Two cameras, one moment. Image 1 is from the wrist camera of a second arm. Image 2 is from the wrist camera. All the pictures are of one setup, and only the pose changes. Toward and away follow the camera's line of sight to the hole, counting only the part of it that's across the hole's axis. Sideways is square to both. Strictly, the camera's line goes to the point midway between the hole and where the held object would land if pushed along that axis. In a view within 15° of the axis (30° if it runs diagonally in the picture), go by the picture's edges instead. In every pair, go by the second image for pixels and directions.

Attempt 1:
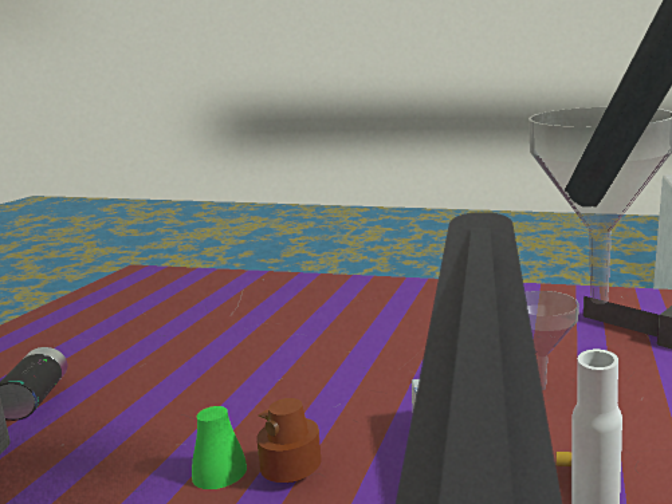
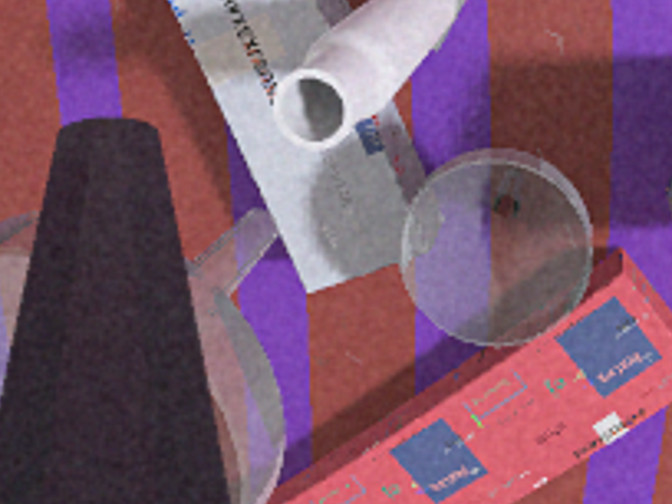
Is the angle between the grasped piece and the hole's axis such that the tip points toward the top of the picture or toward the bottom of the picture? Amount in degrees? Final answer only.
Down, 1°
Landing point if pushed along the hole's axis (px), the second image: (315, 165)

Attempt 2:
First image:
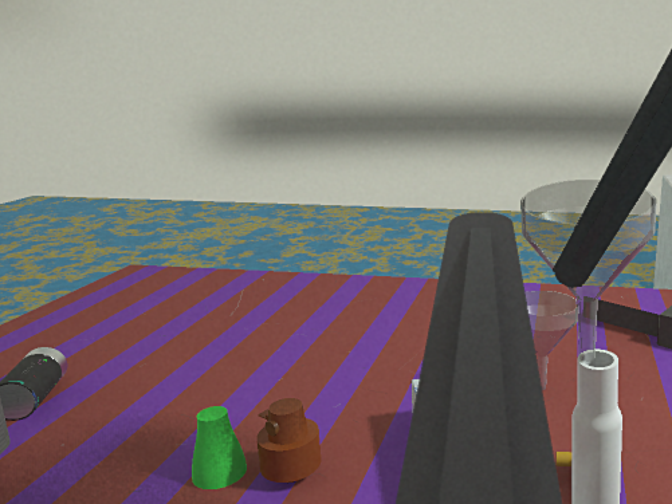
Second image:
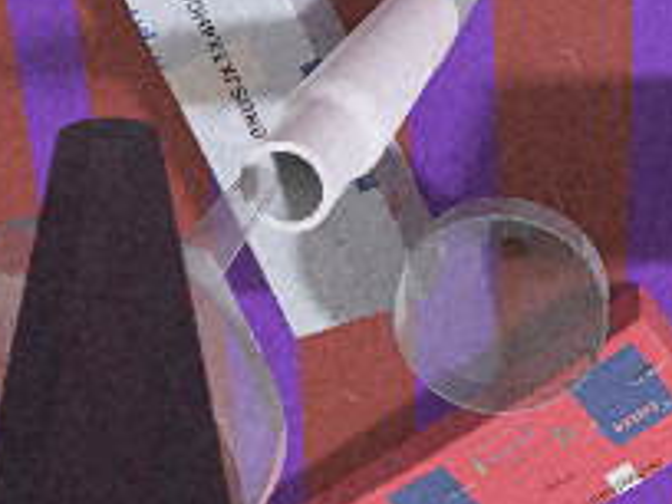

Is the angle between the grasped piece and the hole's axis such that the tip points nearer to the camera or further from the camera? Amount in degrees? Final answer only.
Nearer, 3°
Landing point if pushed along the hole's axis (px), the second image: (260, 181)

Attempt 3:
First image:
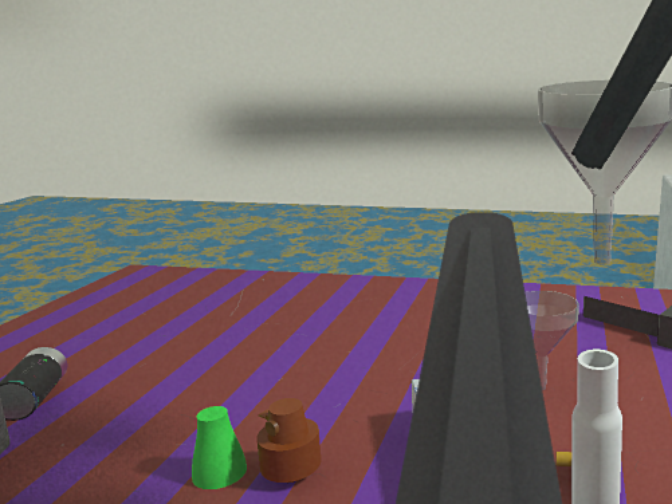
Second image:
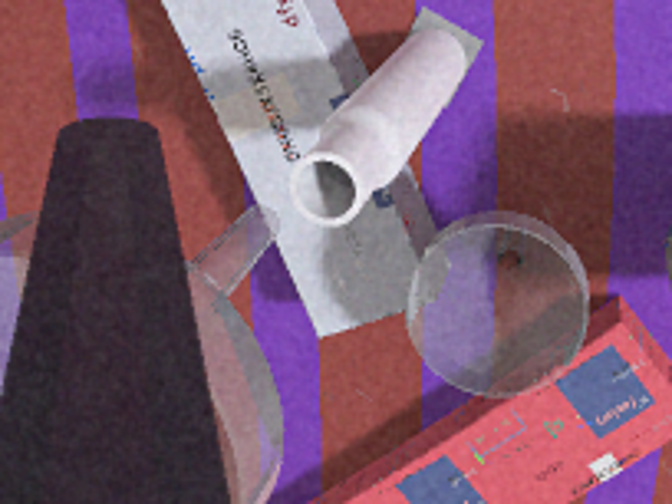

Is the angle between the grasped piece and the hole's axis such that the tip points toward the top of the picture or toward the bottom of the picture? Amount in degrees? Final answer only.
0°
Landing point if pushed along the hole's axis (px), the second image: (329, 150)

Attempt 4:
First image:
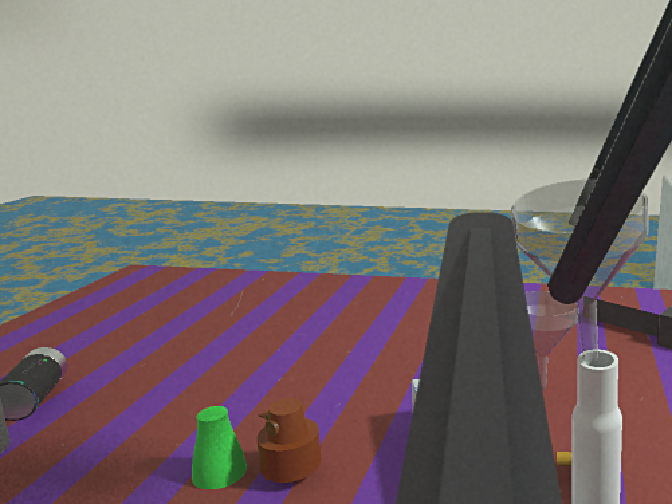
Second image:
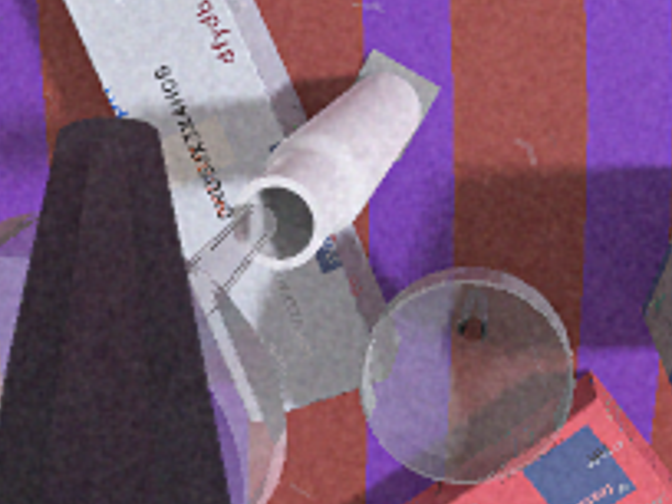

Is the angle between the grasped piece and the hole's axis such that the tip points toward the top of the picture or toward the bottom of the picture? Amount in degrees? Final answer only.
Up, 7°
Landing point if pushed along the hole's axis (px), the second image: (259, 220)

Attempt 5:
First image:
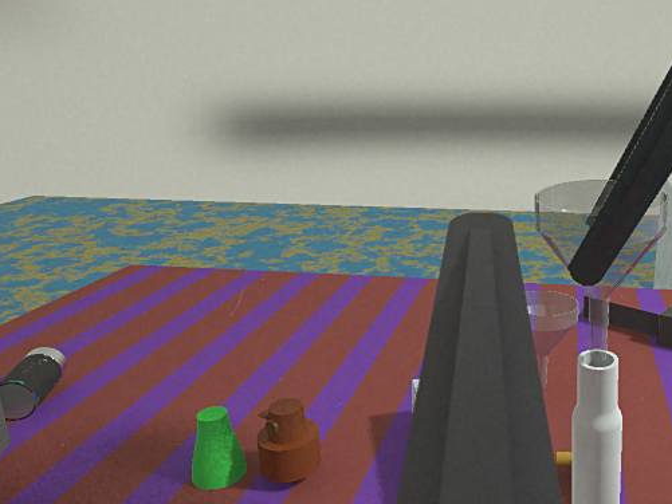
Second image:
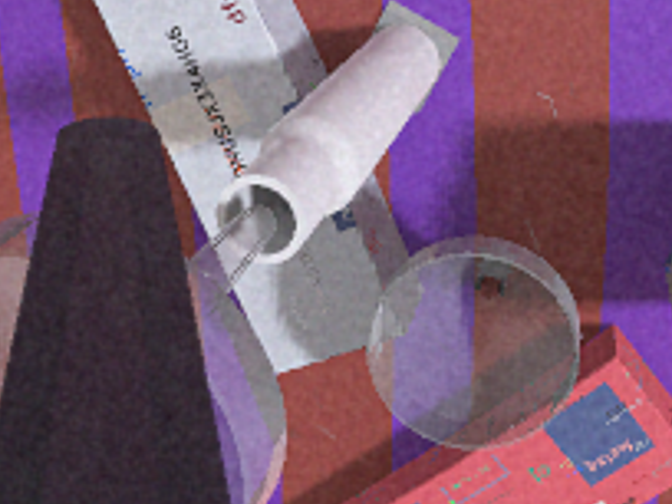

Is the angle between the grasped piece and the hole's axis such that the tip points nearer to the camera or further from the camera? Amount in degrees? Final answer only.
0°
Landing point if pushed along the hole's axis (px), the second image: (260, 220)
